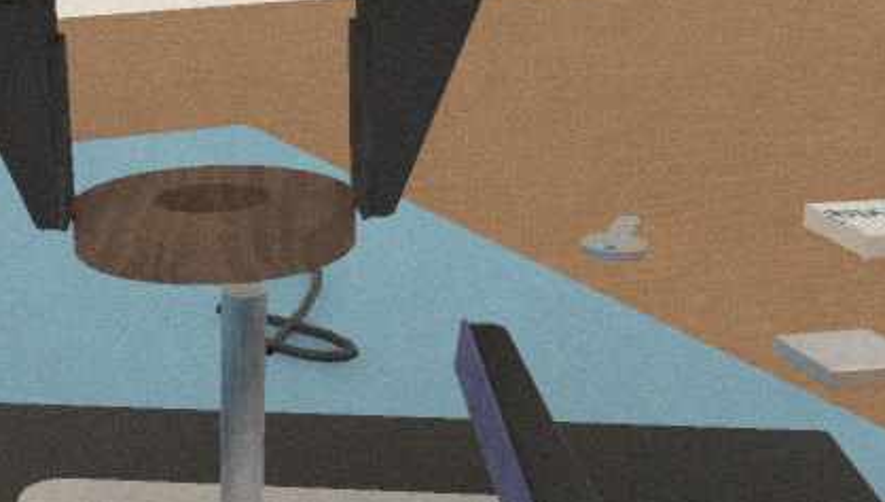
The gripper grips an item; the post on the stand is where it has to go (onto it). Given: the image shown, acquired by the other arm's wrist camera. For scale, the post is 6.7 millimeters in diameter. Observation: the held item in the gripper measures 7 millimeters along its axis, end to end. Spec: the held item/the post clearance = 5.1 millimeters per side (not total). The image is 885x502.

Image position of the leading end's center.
(213,243)
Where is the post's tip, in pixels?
(244,290)
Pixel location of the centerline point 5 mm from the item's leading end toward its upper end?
(212,210)
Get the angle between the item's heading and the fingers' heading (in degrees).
2.9°
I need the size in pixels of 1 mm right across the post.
6.8
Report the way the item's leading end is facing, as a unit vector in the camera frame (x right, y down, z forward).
[0.06, 0.95, 0.29]
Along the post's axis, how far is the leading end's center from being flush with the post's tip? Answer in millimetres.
7.8 mm
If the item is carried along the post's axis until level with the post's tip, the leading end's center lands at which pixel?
(213,293)
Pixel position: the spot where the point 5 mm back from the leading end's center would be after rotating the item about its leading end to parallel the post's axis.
(214,210)
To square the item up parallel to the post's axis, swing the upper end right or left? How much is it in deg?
right, 2.4°
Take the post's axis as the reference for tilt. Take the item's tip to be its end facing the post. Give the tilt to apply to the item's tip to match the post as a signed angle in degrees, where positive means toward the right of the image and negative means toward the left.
-2.4°
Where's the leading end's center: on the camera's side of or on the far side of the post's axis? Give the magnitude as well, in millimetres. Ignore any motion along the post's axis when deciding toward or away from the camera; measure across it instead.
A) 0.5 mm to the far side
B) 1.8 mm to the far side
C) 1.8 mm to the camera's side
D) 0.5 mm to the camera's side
C
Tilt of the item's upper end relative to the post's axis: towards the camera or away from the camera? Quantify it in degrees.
away, 1.0°
